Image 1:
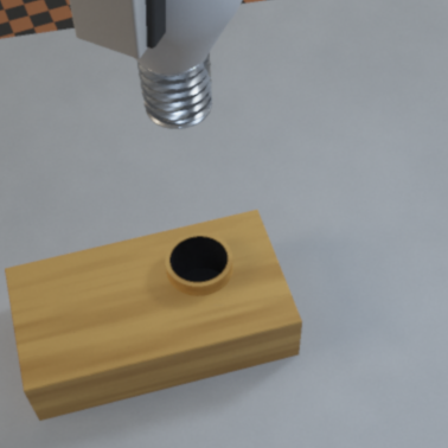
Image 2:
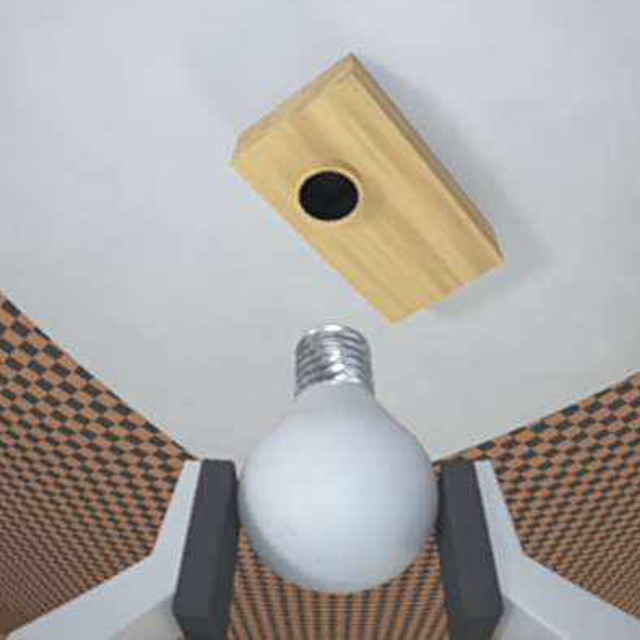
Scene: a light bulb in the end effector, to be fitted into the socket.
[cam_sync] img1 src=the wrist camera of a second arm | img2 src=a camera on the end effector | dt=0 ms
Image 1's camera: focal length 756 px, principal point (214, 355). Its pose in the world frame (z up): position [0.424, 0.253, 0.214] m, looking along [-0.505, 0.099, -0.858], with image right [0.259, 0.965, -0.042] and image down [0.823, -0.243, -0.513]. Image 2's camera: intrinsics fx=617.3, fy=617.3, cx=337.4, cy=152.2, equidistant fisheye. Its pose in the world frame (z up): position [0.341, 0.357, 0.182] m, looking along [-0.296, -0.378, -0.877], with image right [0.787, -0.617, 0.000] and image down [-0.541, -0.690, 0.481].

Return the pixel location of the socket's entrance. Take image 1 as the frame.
(198, 258)
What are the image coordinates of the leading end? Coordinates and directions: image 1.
(178, 106)
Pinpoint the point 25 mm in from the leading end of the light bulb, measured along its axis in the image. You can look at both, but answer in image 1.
(168, 16)
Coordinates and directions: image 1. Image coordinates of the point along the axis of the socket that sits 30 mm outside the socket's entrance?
(192, 192)
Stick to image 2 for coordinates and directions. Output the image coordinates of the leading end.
(333, 349)
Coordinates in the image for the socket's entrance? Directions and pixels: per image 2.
(328, 197)
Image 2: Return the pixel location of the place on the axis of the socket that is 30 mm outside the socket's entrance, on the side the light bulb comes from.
(327, 259)
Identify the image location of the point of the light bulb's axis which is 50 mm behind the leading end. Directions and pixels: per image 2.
(339, 555)
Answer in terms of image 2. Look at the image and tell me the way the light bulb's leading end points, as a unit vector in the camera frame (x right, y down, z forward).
[-0.03, -0.48, 0.88]
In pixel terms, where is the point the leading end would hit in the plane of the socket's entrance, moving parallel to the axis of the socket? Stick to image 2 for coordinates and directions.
(334, 198)
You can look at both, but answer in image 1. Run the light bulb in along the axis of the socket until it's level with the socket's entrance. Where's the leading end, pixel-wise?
(194, 262)
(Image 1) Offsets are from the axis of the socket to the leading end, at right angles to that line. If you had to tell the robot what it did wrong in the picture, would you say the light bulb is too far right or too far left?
I'd say it's too far left.
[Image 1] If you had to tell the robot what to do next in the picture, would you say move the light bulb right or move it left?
I'd say move it right.
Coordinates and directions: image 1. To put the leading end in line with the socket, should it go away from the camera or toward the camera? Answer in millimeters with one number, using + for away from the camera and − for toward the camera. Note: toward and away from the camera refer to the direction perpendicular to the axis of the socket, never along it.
1.3
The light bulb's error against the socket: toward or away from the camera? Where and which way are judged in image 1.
Toward
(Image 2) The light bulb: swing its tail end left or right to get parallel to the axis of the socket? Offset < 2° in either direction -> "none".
none
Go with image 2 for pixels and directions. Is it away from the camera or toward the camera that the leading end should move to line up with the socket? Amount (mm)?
Toward, 0.5 mm
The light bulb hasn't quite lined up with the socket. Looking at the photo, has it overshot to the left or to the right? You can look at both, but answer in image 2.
It has overshot to the right.
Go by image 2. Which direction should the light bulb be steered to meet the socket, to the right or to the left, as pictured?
It should be steered to the left.
